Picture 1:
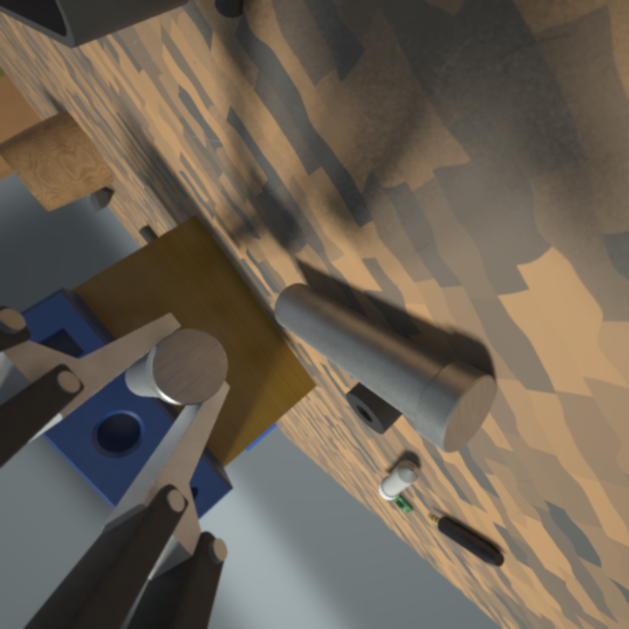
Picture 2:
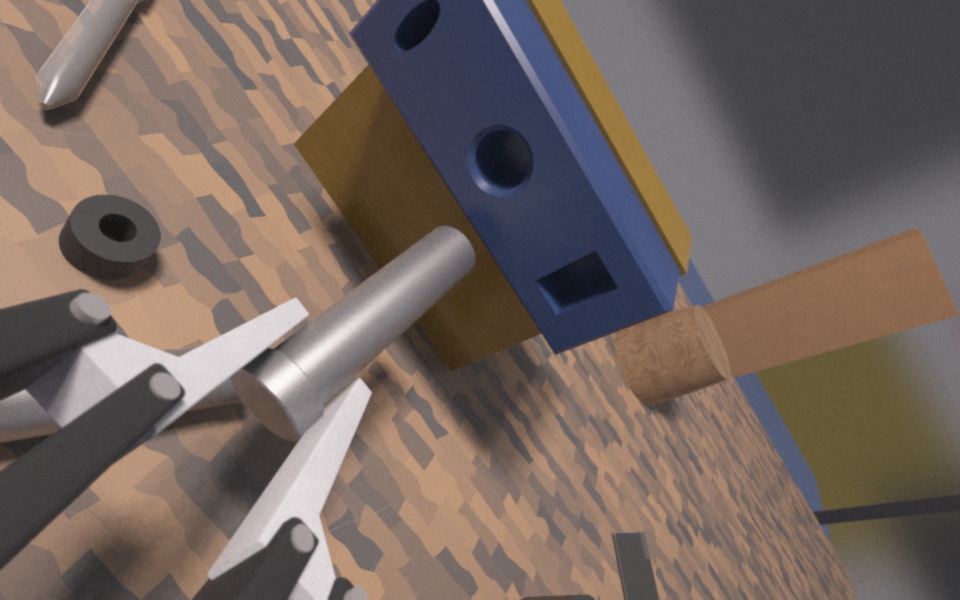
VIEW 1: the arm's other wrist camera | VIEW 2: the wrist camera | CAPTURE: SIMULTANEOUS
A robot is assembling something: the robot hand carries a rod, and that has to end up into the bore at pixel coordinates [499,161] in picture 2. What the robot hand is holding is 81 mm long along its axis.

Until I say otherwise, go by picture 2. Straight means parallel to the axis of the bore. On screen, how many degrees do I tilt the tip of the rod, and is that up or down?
10°, down

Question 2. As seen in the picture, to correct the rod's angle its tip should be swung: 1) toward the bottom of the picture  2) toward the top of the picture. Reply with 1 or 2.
1

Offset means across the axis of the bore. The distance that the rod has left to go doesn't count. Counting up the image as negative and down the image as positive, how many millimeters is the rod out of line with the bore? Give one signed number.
+30.0 mm

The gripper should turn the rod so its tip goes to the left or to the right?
So the tip goes to the left.

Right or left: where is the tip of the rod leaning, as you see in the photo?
right

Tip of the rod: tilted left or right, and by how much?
Right by 9°

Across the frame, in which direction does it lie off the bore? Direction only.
left

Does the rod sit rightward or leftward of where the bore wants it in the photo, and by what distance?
Leftward, 13.2 mm
